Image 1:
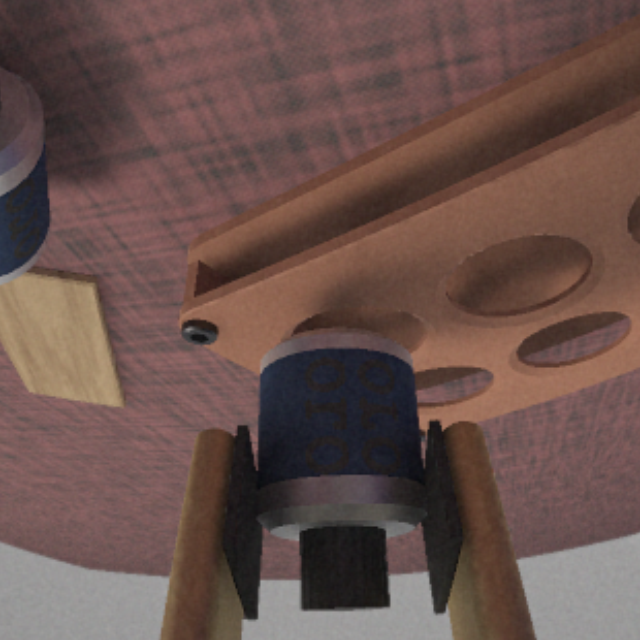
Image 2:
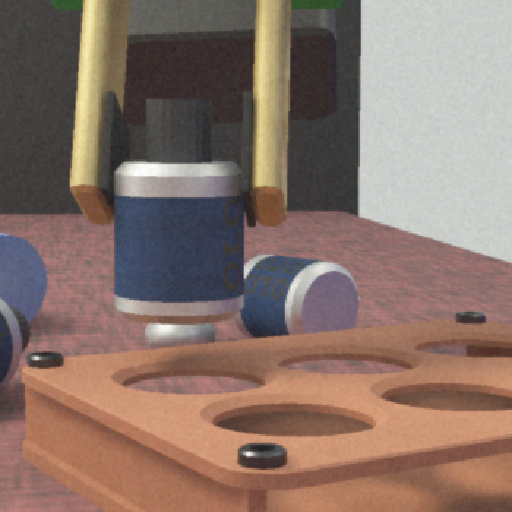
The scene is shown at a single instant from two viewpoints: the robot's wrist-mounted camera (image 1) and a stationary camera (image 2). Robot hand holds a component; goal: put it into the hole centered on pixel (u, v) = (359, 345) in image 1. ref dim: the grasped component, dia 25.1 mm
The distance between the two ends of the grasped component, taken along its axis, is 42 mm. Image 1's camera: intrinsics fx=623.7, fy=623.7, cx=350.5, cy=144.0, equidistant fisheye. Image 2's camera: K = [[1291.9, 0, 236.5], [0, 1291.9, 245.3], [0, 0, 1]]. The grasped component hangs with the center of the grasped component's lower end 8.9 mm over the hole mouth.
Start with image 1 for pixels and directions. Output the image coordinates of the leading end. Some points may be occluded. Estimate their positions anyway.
(336, 356)
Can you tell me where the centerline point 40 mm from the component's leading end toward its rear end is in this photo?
(345, 597)
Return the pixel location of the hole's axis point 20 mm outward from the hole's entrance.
(364, 442)
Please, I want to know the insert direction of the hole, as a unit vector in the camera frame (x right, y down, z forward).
[-0.04, -0.71, 0.70]
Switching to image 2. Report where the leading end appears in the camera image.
(179, 315)
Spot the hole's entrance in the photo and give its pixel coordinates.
(194, 376)
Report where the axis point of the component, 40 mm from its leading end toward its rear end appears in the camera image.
(179, 109)
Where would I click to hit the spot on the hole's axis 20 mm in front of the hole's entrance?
(194, 268)
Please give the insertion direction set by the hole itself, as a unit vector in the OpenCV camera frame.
[0.00, 0.99, 0.10]
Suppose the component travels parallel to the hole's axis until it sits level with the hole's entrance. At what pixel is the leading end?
(179, 361)
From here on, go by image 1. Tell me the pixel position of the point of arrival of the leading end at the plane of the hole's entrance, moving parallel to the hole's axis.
(335, 310)
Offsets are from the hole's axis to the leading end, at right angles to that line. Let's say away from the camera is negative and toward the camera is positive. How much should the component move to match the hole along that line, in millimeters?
-14.3 mm
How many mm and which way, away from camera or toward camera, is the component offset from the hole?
14.3 mm toward the camera.
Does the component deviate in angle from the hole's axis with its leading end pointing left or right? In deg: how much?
0.0°
